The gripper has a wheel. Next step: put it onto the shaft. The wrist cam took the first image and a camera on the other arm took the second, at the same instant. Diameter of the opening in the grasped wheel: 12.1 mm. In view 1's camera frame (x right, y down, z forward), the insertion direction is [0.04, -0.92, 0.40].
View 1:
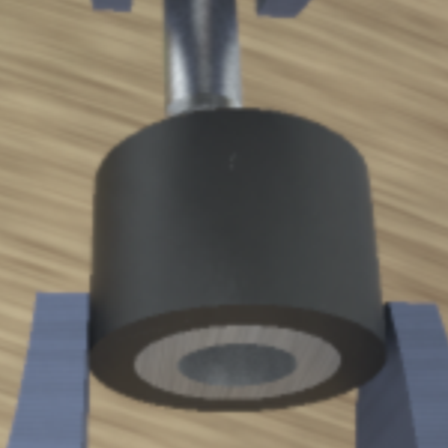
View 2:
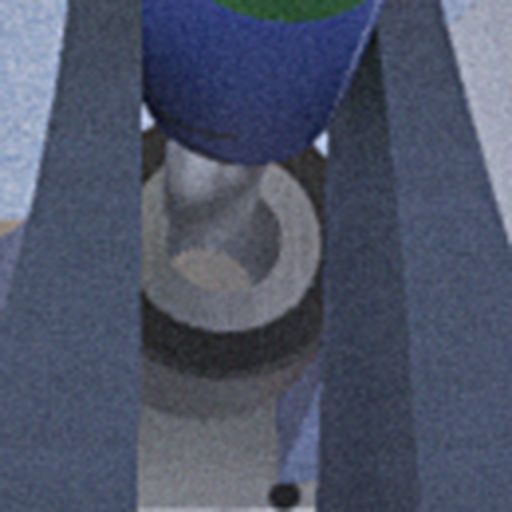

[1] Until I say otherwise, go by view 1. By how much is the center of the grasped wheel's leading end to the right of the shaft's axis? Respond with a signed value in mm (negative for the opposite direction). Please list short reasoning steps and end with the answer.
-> Leading end at [231, 183], shaft at [204, 124]
Gap along the axis ≈ 8.3 mm
Pushed straight on, it lands at [228, 121]
Its miss has a component of 24.5 px to the right
Scale that way ≈ 8.76 px/mm
Offset = 24.5 / 8.76 = 2.8 mm
So: +2.8
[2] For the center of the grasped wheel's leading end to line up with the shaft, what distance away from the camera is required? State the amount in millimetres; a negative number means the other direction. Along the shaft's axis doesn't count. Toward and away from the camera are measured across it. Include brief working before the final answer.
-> View 1: leading end at [231, 183], shaft at [204, 124]
View 2: leading end at [224, 237], shaft at [206, 200]
Let g be the gap along the axis, d the offset away from view 1's camera, and s the offset to the right in view 1
s ≈ 2.8 mm
In view 1 it looks 6.5 mm out along the axis: 0.81 g + 0.59 d - 0.01 s = 6.5
In view 2 it looks 3.2 mm out along the axis: 0.39 g - 0.91 d - 0.12 s = 3.2
Solving: g = 8.3 mm, d = -0.3 mm
So: +0.3
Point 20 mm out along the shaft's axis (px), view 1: [208, 280]
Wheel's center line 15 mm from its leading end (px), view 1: [236, 308]
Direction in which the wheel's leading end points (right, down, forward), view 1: [0.04, -0.92, 0.38]
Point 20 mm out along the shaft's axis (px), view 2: [188, 268]
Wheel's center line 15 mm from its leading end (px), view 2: [209, 281]
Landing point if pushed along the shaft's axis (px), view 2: [234, 207]
